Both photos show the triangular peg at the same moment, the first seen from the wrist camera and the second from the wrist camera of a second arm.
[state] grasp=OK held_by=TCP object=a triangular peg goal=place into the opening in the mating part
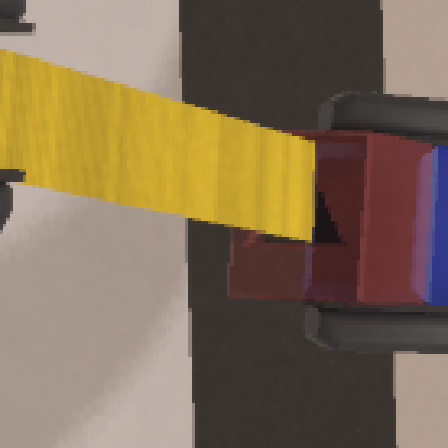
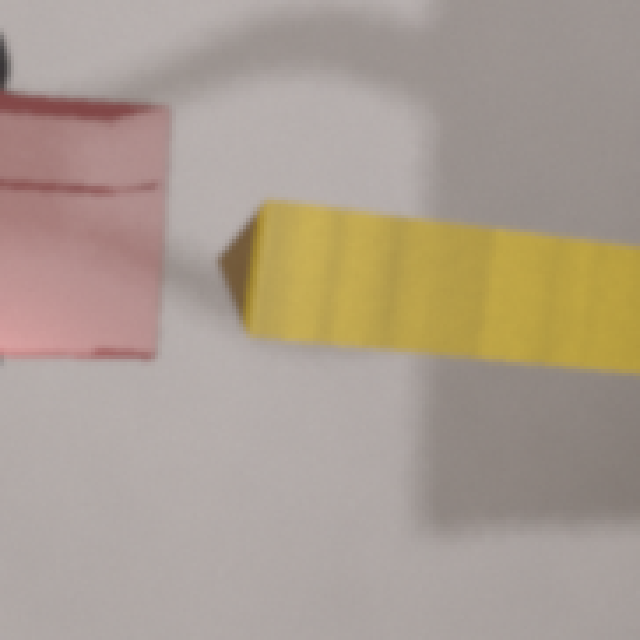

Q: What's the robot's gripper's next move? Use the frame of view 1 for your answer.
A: Tilt the triangular peg's rear end 3 deg down in the image, pivoting on its tip. Roll it 26 deg counterclockwise, as seen from its rear end. Move the triangular peg 1.8 mm down in the image and 2.2 mm away from the camera. Then push it straight in.
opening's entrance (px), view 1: (298, 214)
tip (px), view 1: (289, 193)
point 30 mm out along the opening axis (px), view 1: (123, 196)
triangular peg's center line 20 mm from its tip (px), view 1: (170, 164)
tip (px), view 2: (238, 264)
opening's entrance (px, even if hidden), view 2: (134, 234)
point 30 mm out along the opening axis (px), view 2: (544, 257)
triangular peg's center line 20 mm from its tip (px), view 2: (507, 294)
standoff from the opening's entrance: 6.3 mm
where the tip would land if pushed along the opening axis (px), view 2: (143, 259)
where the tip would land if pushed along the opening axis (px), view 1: (321, 197)
